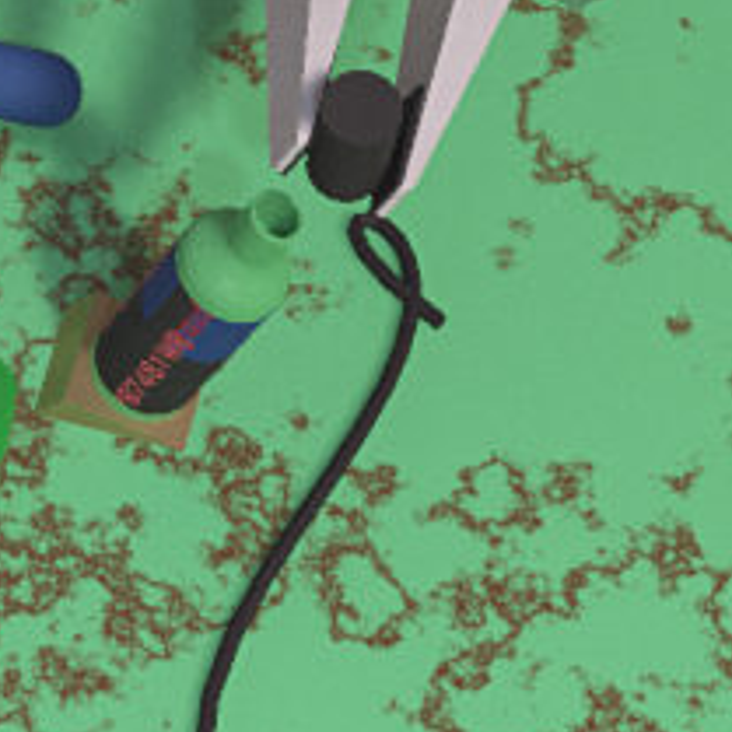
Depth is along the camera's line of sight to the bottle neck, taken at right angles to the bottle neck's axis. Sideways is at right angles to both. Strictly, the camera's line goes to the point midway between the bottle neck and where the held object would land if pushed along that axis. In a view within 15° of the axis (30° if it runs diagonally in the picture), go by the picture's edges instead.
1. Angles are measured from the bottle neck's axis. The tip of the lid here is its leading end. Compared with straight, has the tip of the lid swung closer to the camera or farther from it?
farther
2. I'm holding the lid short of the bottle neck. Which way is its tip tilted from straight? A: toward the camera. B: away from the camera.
B
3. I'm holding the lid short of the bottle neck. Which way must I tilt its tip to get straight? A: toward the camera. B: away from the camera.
A
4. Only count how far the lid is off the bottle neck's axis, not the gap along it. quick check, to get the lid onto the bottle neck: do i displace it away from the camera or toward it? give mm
toward the camera, 4 mm
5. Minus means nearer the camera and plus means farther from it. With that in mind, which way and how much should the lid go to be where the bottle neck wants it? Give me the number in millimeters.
-4 mm
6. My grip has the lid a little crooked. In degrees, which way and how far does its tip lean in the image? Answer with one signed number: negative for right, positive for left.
-12°
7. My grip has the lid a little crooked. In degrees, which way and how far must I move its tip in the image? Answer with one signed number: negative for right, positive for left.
12°
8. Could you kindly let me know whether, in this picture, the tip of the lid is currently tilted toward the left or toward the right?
The tip is tilted toward the right.
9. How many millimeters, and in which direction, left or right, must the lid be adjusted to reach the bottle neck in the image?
4 mm, left
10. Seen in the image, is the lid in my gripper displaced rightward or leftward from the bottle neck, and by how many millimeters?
Rightward, 4 mm
